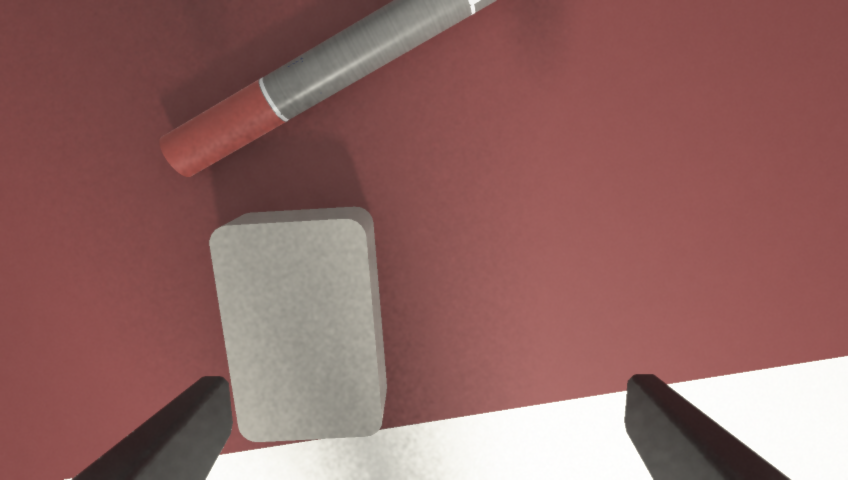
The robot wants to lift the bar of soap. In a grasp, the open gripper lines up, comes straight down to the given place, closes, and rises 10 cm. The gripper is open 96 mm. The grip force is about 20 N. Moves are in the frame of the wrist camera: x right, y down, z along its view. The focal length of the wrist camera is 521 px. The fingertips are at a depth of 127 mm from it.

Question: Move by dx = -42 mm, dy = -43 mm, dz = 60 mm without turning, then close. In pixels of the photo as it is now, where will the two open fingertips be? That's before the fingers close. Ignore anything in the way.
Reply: (176, 232) and (444, 230)

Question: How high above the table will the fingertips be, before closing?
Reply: 11 mm

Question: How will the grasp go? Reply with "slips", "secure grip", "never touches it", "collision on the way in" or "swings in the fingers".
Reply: secure grip

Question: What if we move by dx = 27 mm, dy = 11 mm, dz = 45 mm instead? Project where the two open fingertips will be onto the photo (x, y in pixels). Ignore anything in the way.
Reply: (362, 392) and (653, 391)

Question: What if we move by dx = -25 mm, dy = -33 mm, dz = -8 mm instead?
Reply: (109, 271) and (529, 269)

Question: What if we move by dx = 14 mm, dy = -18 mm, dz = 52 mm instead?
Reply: (329, 302) and (608, 301)
